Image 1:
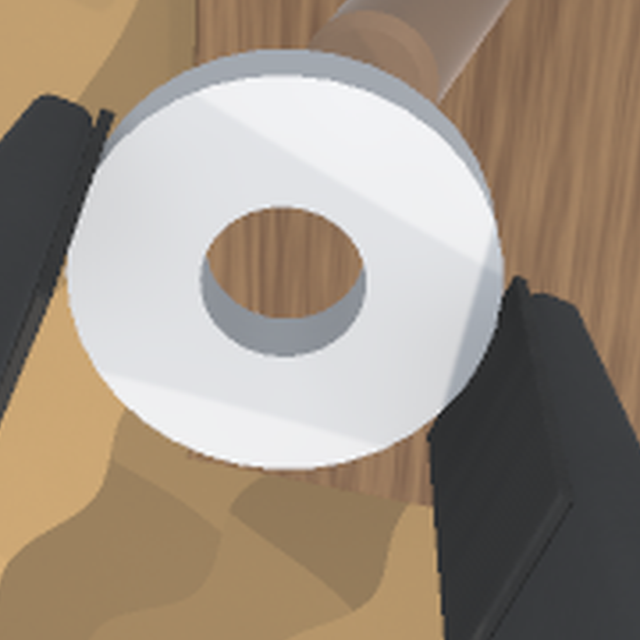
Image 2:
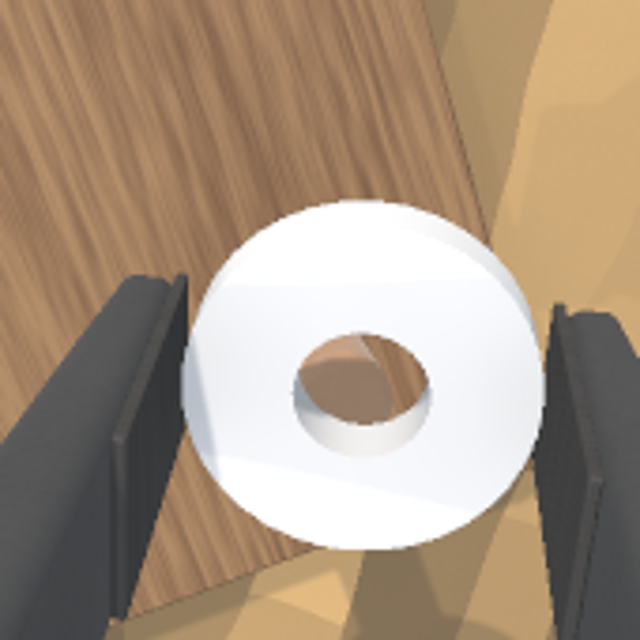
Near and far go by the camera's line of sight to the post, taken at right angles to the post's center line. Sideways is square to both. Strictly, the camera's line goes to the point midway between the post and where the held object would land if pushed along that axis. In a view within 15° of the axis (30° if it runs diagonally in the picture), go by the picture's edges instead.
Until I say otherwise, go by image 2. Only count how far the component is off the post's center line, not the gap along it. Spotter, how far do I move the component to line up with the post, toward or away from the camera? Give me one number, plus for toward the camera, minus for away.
-9.3 mm
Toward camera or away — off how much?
9.3 mm toward the camera.
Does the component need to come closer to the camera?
No.
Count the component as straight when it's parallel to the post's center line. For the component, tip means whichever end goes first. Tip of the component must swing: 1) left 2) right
1
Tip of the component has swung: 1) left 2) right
2
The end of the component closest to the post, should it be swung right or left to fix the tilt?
It should be swung left.
